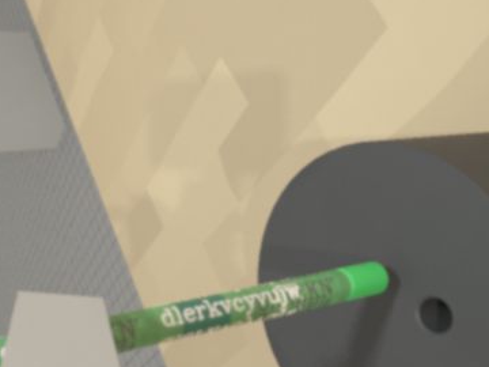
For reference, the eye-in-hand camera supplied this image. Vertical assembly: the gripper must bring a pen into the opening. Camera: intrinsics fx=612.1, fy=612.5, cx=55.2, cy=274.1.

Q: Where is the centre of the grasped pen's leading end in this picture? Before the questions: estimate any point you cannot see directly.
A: [376, 277]
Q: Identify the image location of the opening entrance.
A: [433, 315]
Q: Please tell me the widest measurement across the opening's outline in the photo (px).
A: 37 px
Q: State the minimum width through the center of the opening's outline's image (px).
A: 31 px
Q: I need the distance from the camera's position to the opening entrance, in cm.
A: 17.1 cm
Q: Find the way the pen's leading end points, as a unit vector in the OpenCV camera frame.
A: [0.91, -0.15, 0.38]
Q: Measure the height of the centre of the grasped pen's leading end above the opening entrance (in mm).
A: 4 mm
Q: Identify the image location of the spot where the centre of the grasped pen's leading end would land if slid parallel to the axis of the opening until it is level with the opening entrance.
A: [389, 275]
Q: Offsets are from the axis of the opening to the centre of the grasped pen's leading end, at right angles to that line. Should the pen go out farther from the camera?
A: No
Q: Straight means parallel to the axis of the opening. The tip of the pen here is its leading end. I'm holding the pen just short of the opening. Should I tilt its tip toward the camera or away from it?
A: Toward the camera.
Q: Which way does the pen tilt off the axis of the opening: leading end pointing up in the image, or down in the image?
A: Up
